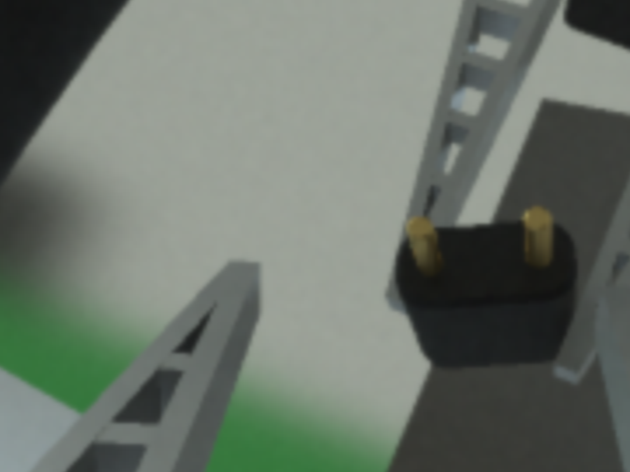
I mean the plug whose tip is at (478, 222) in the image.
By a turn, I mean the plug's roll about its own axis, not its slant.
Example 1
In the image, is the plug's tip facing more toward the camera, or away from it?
Toward
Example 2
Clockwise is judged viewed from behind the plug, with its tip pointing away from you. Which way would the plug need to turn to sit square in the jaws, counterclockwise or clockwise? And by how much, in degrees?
Counterclockwise, 26.7 degrees
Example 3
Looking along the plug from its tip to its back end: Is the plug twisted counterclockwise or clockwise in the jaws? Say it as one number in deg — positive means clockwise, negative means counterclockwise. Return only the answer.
-26.7
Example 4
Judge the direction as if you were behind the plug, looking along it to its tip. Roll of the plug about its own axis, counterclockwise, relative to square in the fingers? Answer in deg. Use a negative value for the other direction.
-26.7
